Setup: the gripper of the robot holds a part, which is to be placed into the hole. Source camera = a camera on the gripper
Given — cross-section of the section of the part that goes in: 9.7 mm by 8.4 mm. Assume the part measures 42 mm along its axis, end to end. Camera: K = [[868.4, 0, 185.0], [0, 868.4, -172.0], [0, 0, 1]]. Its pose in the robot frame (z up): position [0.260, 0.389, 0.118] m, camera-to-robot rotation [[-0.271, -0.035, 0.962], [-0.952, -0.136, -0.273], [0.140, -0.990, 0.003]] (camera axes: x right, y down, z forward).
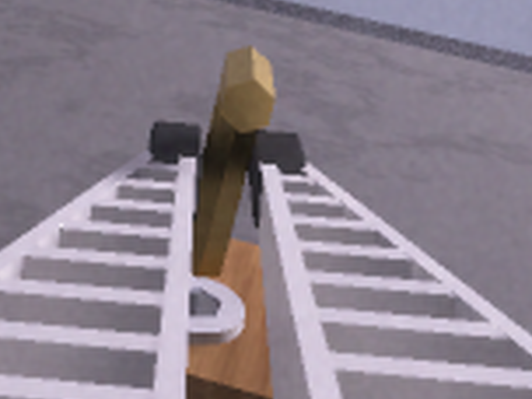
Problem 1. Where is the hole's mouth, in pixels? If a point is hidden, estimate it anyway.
(193, 302)
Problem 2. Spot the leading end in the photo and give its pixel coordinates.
(198, 265)
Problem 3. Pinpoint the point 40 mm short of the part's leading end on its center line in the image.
(250, 62)
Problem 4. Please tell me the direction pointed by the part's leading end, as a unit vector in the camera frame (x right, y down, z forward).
[-0.24, 0.97, 0.08]
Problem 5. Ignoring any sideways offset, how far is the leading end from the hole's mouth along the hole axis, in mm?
7 mm
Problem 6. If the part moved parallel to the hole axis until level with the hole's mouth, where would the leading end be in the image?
(192, 301)
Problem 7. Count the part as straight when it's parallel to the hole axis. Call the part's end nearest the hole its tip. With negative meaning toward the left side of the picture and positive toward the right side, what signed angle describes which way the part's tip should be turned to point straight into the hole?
+6°
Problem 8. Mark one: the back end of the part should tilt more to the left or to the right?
left
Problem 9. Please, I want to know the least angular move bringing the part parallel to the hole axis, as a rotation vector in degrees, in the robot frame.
[-4, 6, 0]
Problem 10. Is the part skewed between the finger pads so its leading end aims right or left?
left
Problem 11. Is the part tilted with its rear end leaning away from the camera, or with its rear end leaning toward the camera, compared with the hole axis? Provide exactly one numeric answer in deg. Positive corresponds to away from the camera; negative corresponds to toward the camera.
-4
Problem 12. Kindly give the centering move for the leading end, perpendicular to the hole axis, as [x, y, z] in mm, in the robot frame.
[-0.1, -0.1, 0.0]
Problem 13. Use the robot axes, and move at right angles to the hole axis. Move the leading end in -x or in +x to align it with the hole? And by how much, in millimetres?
0 mm
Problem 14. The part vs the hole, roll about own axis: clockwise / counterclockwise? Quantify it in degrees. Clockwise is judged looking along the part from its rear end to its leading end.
Unclear from this view: somewhere between 8° counterclockwise and 37° counterclockwise. A closer look or another angle would help.
